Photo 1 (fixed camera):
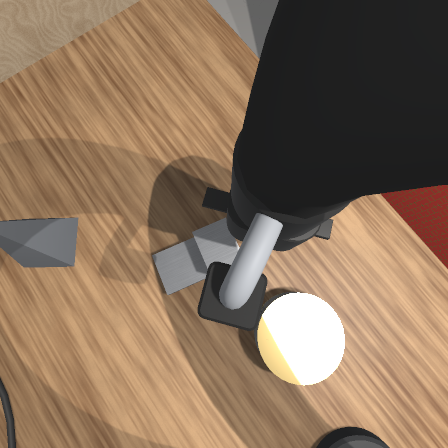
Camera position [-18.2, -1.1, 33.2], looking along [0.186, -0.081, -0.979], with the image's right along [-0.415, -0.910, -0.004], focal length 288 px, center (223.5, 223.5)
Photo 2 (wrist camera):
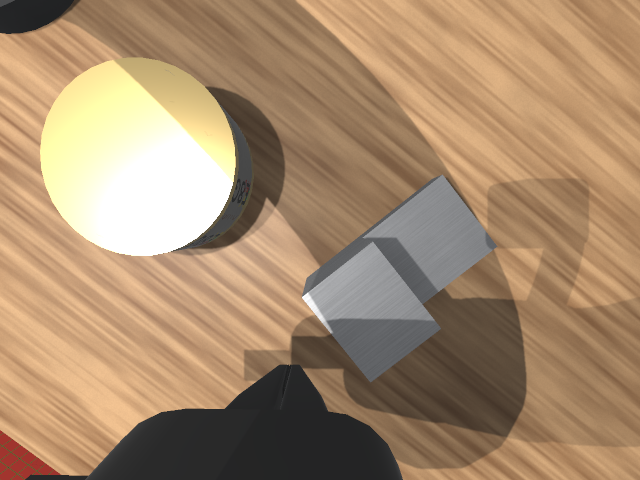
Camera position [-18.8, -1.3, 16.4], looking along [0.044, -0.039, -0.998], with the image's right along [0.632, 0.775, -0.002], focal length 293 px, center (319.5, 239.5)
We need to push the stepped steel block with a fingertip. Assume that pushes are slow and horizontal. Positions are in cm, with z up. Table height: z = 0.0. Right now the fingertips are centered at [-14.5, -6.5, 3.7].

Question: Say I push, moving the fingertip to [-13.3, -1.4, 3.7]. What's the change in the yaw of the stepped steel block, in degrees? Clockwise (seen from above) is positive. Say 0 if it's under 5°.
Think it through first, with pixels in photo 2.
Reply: The push goes from [289, 371] to [396, 321].
In photo 2, it goes mostly right.
The center of mass is at [383, 281]. Projected to the push's height, it's at [393, 290].
The push's line passes below the center of mass.
Pushing right, below the center of mass, turns it counterclockwise.
Answer: -20

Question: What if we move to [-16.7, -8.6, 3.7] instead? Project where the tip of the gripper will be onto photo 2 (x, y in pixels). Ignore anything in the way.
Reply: [222, 363]

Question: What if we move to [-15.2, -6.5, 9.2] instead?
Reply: [250, 458]

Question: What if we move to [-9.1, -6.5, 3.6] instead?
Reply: [364, 459]
